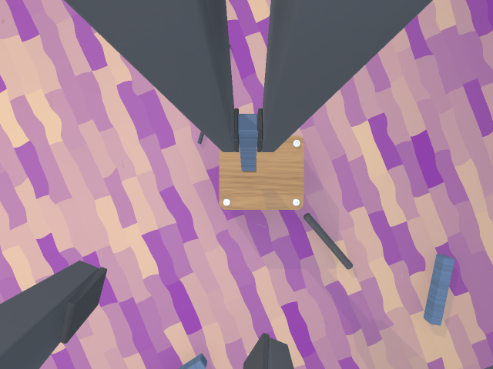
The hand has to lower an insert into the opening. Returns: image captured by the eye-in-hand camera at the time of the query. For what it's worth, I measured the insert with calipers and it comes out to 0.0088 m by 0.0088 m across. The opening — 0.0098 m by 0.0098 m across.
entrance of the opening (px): (249, 165)
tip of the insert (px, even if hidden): (248, 164)
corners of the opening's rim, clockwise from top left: (242, 158), (256, 158), (256, 172), (242, 172)
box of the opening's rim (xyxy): [242, 158, 256, 172]
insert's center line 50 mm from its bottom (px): (248, 129)
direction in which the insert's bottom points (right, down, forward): [0.00, 0.26, 0.96]
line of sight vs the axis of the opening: 2.3 deg
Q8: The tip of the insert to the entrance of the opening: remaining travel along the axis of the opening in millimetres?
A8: Can't tell exactly from nearly end-on: probably 0 to 19 mm. A look from the side would settle it.
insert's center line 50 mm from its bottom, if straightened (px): (250, 161)
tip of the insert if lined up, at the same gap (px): (250, 164)
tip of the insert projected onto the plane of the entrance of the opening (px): (248, 165)
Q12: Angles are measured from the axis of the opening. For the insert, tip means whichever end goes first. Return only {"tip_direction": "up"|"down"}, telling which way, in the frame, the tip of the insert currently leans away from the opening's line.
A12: {"tip_direction": "down"}
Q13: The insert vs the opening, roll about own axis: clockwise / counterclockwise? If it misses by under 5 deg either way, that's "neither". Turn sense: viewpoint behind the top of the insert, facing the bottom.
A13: neither
